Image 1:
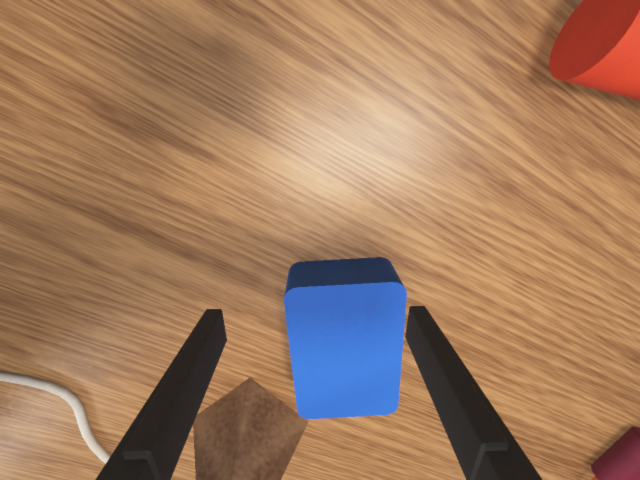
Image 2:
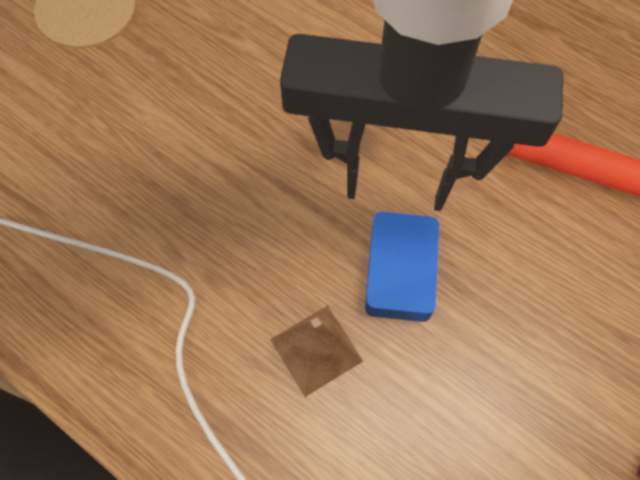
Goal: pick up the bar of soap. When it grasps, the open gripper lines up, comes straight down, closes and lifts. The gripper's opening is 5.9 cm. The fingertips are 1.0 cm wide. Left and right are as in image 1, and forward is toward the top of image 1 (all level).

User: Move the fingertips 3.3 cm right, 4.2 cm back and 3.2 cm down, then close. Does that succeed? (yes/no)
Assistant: no

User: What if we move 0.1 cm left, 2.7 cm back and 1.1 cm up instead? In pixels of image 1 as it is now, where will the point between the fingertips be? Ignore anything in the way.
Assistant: (312, 413)

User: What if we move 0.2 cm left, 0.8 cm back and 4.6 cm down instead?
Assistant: (312, 274)

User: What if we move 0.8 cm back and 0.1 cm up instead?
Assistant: (316, 345)
